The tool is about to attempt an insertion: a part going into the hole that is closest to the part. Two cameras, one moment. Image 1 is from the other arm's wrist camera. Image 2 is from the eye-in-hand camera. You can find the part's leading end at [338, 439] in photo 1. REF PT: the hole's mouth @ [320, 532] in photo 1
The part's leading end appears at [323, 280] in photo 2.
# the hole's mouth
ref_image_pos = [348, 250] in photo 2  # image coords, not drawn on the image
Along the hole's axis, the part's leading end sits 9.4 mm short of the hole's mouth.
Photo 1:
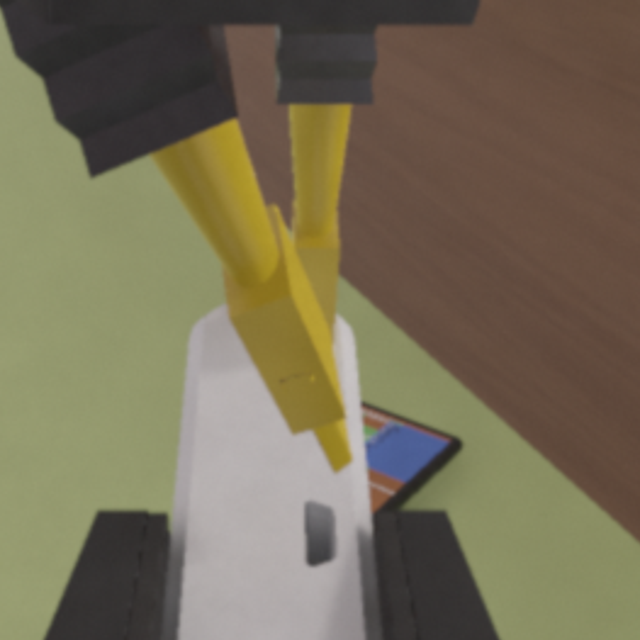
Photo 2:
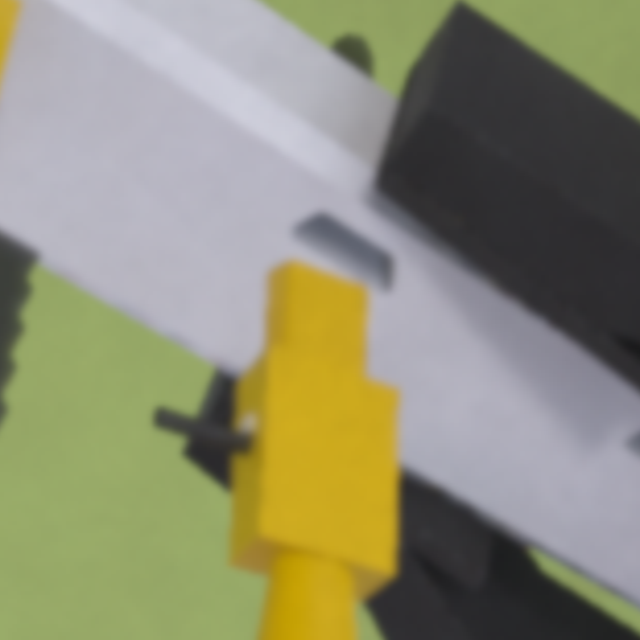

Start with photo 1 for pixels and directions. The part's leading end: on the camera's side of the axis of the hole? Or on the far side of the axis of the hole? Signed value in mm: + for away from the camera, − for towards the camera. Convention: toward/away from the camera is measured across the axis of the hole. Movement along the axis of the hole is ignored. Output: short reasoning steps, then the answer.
Photo 1: tip at [338, 439], hole at [320, 532]
Photo 2: tip at [323, 280], hole at [348, 250]
Let g be the gap along the axis, d the offset away from photo 1's camera, and s the offset to the right in photo 1
s ≈ 1.2 mm
In photo 1 it looks 8.9 mm out along the axis: 0.69 g + 0.72 d - 0.01 s = 8.9
In photo 2 it looks 1.9 mm out along the axis: 0.49 g - 0.56 d - 0.67 s = 1.9
Solving: g = 9.4 mm, d = 3.4 mm
So: 3.4

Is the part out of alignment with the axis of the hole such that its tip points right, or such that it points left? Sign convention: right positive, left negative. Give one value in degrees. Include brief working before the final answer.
Tip at [338, 439]
30 mm back along its center line: [215, 181]
If it were straight, that would be at [361, 109]
The difference has a component of 139.7 px left
At about 14.45 px/mm, that's 139.7 / 14.45 = 9.7 mm
Its back end leans asin(9.7 / 30) = 19° that way, so its tip points right
So: 19

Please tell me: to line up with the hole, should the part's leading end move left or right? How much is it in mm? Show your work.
Tip at [338, 439], hole at [320, 532]
Gap along the axis ≈ 9.4 mm
Pushed straight in, it lands at [333, 510]
Its miss has a component of 11.9 px right
Scale that way ≈ 9.94 px/mm
Offset = 11.9 / 9.94 = 1.2 mm
So: 1.2 mm left

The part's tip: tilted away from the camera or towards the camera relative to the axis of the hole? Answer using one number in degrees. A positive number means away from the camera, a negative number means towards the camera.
13
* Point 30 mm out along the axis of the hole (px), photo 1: [336, 256]
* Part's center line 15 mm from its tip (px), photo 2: [315, 467]
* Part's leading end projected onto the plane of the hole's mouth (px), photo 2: [324, 212]

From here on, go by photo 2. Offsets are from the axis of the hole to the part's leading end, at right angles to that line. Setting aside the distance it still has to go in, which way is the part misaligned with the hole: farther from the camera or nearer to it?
Nearer

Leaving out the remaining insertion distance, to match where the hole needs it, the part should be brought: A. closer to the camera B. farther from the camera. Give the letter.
B

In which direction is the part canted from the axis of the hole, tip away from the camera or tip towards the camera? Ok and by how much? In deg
23 degrees towards

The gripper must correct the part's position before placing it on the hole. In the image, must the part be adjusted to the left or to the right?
To the right

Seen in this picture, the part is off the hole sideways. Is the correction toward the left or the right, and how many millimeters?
Toward the right, 1.8 mm
